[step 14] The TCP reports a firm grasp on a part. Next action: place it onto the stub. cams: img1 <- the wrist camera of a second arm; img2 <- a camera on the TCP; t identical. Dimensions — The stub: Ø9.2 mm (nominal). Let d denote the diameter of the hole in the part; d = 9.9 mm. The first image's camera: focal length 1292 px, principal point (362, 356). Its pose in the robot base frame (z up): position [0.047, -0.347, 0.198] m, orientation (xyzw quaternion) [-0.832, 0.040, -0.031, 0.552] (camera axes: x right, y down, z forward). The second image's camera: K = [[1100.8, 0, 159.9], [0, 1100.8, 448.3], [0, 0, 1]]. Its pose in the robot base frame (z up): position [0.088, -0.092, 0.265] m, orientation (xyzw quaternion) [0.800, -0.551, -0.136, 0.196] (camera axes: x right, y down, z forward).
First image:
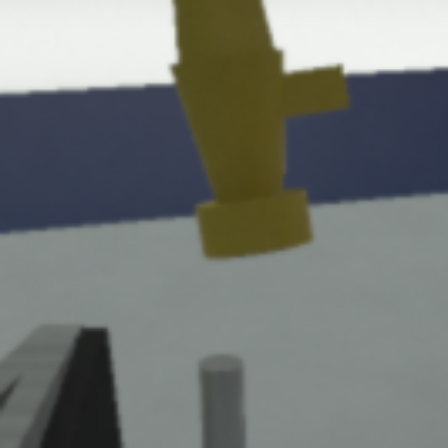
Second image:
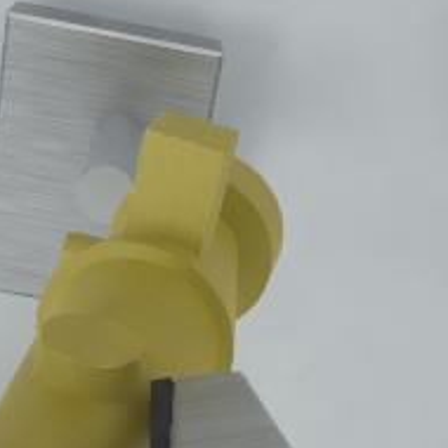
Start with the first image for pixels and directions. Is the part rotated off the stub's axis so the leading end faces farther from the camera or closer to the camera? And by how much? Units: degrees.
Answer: 12° closer

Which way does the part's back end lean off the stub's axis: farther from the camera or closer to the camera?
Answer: Farther

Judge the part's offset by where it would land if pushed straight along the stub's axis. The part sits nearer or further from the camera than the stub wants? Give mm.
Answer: Nearer, 12.5 mm.

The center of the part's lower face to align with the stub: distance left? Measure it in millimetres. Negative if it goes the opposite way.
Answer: 8.2

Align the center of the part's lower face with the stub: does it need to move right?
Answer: No
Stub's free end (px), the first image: (221, 363)
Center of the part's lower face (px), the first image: (258, 248)
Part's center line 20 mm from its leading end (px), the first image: (241, 144)
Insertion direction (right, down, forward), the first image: [-0.01, 0.92, 0.39]
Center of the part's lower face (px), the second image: (205, 228)
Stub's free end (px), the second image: (105, 195)
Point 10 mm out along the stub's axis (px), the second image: (102, 212)
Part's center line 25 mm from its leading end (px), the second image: (159, 299)
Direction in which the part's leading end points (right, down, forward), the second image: [0.24, -0.49, 0.83]
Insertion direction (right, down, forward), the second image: [0.00, -0.46, 0.89]
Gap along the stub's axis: 29.0 mm
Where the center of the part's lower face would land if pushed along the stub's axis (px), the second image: (198, 175)
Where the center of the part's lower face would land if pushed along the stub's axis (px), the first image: (262, 386)
